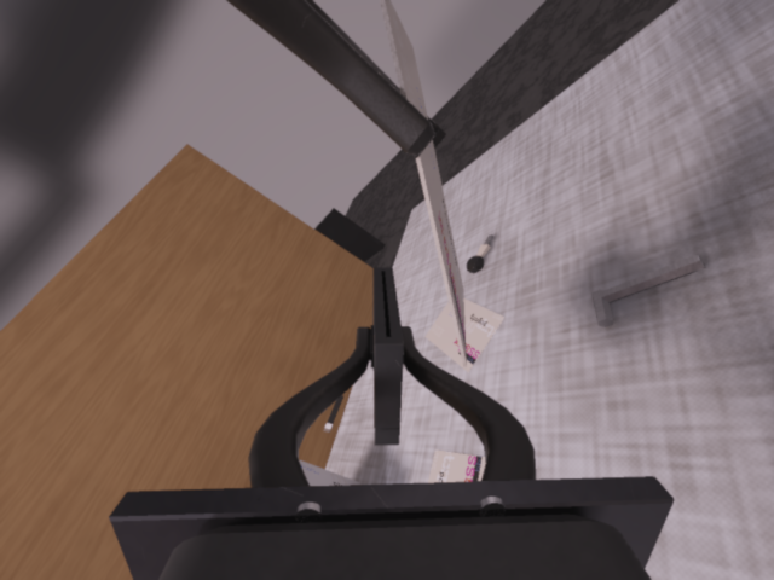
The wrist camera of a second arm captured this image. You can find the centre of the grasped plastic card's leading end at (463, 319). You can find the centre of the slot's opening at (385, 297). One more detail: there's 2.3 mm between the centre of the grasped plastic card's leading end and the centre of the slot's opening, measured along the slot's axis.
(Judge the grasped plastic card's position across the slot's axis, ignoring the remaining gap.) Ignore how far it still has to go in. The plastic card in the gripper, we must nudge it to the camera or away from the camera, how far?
Away from the camera, 16.3 mm.
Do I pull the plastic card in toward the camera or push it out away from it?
Push it out away from the camera, 16.3 mm.
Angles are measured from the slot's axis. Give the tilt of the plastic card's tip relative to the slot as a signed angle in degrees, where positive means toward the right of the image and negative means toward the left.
+17°
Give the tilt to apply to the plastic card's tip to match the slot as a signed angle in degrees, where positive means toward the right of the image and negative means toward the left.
-17°
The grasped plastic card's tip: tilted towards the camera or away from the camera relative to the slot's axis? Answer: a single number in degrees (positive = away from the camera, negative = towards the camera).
-4
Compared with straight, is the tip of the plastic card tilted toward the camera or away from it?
The tip is tilted 4° toward the camera.
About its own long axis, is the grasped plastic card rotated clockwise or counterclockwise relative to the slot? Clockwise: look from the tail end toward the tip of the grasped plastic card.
clockwise
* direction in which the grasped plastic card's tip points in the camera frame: [0.26, 0.90, 0.34]
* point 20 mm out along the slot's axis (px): (386, 249)
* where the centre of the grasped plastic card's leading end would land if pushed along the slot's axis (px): (462, 325)
